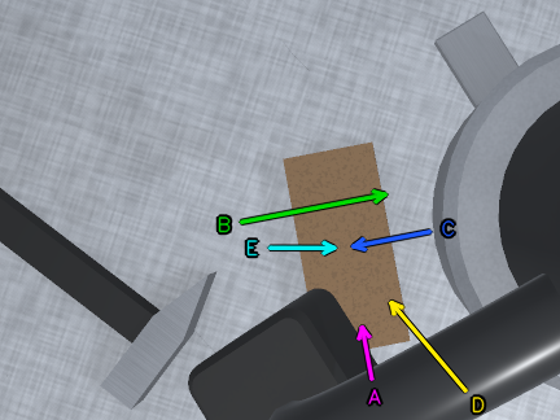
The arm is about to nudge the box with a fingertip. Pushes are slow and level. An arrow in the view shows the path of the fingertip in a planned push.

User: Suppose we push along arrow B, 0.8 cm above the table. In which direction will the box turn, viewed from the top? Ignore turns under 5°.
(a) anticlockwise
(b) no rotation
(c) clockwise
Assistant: c
